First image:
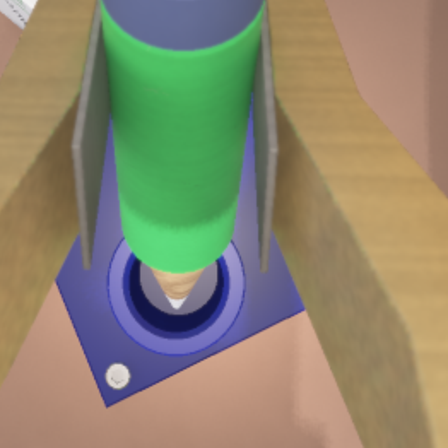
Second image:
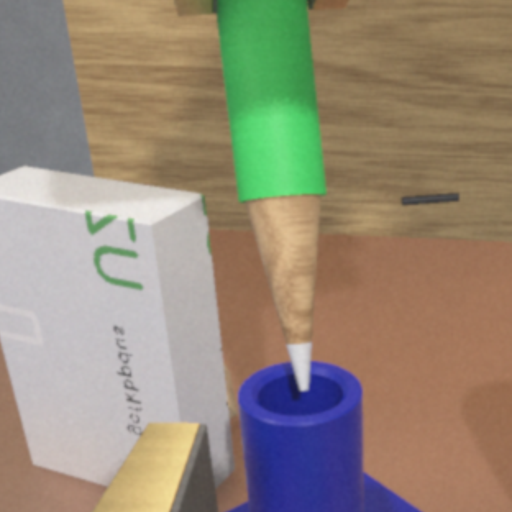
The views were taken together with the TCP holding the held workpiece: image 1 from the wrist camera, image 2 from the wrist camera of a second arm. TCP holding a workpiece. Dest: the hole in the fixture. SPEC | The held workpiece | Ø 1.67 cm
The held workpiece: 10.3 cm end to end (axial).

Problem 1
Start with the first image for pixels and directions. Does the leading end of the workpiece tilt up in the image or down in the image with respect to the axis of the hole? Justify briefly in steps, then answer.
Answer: Leading end at (176, 303)
50 mm back along its center line: (179, 177)
If it were straight, that would be at (171, 331)
The difference has a component of 154.0 px up in the image
At about 7.96 px/mm, that's 154.0 / 7.96 = 19.3 mm
Its rear end leans asin(19.3 / 50) = 23° that way, so its leading end points down in the image
Answer: Down
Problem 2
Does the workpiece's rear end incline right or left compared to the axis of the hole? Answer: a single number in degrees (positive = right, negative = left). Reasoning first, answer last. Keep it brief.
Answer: Leading end at (176, 303)
50 mm back along its center line: (179, 177)
If it were straight, that would be at (171, 331)
The difference has a component of 6.5 px right
At about 7.65 px/mm, that's 6.5 / 7.65 = 0.8 mm
Its rear end leans asin(0.8 / 50) = 1° that way, so its leading end points left
Answer: 1
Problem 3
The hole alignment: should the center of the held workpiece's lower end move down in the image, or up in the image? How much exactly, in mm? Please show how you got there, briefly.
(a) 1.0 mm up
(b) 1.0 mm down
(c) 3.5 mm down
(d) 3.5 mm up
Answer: Leading end at (176, 303), hole at (176, 282)
Gap along the axis ≈ 2.1 mm
Pushed straight in, it lands at (176, 302)
Its miss has a component of 20.5 px down in the image
Scale that way ≈ 5.86 px/mm
Offset = 20.5 / 5.86 = 3.5 mm
Answer: d
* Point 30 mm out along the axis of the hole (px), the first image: (173, 292)
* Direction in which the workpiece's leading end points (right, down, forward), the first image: [-0.02, 0.61, 0.79]
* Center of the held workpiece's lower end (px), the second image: (304, 389)
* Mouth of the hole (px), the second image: (300, 390)
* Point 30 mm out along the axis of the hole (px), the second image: (292, 249)
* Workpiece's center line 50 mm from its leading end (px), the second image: (274, 125)
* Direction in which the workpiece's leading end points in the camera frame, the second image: [0.09, 0.98, 0.18]
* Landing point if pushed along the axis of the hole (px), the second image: (304, 398)
